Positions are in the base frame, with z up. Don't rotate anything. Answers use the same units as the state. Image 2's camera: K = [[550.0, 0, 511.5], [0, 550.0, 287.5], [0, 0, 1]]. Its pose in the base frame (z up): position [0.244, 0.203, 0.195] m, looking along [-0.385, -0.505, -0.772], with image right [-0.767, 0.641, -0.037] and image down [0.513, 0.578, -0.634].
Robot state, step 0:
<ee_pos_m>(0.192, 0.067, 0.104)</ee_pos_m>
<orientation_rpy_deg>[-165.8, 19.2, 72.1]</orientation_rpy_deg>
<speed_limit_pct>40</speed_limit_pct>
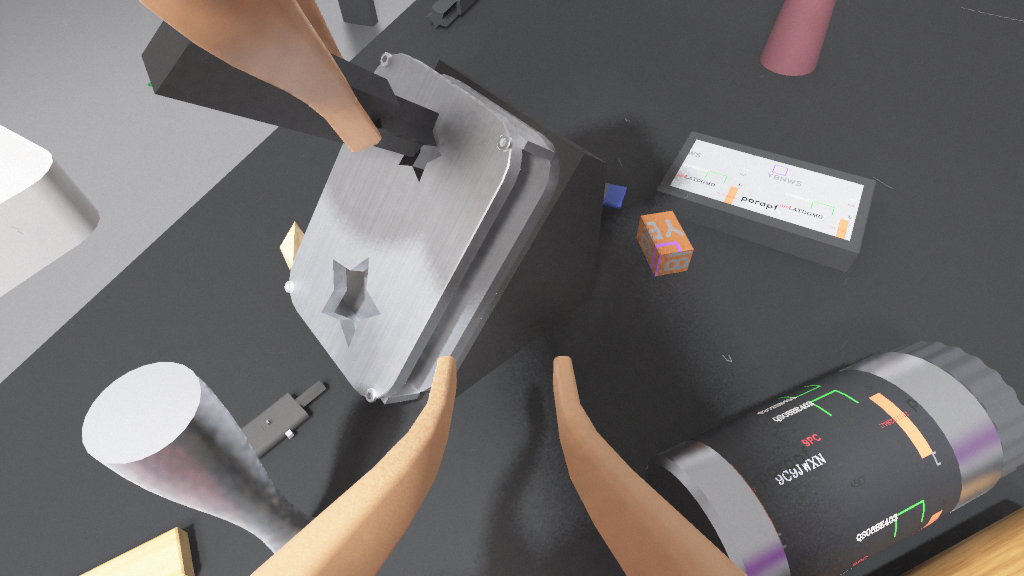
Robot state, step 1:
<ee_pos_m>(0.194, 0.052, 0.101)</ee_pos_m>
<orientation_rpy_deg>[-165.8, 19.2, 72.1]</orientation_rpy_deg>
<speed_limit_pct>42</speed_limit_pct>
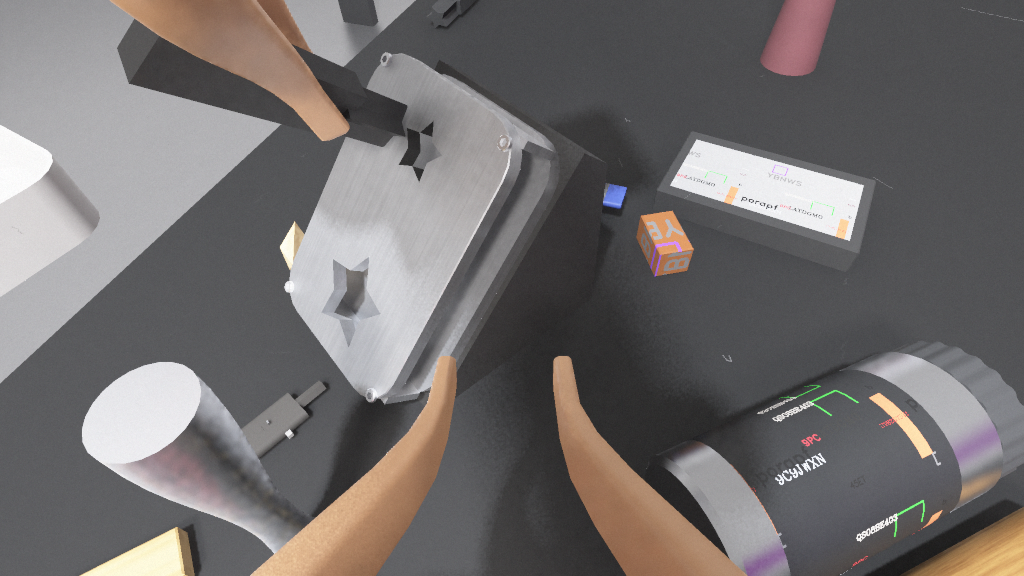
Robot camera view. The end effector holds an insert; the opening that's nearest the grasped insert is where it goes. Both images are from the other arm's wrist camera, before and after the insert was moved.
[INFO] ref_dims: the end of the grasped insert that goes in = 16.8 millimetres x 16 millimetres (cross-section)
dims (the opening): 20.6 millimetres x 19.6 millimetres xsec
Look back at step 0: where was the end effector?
(0.192, 0.067, 0.104)
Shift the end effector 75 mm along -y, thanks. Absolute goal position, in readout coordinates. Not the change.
(0.194, -0.023, 0.101)
